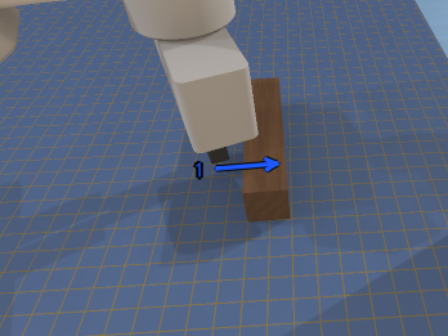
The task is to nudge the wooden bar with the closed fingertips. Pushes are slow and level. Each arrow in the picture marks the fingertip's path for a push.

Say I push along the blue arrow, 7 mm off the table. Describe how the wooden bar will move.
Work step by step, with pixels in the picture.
The push goes from [216, 168] to [276, 163].
In the picture, it goes mostly right.
The center of mass is at [265, 141]. Projected to the push's height, it's at [266, 148].
The push's line passes below the center of mass.
Pushing right, below the center of mass, turns it counterclockwise.
Answer: It slides, and turns counterclockwise by about 25° (seen from above).
